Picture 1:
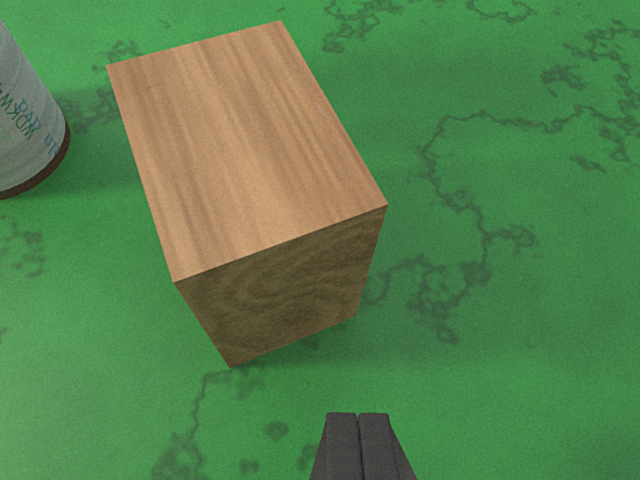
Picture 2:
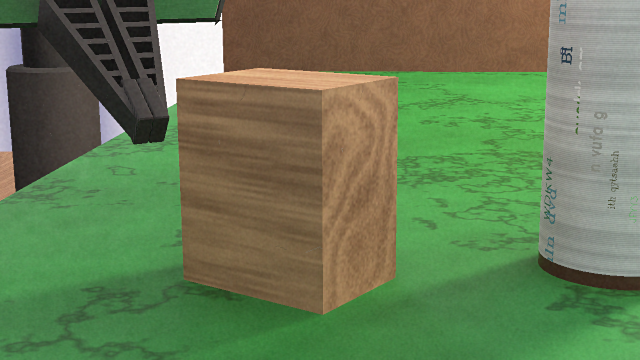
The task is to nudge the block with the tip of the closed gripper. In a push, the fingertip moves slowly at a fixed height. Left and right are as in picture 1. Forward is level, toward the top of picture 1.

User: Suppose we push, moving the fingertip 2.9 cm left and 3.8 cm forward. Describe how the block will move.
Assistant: It slides, and turns clockwise by about 15° (seen from above).

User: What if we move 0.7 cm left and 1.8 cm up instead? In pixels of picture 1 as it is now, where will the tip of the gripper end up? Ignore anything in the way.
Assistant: (324, 425)

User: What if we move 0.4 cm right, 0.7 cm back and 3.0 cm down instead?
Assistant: (361, 475)

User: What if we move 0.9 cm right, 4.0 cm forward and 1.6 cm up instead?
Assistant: (399, 230)

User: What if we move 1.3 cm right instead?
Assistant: (417, 434)
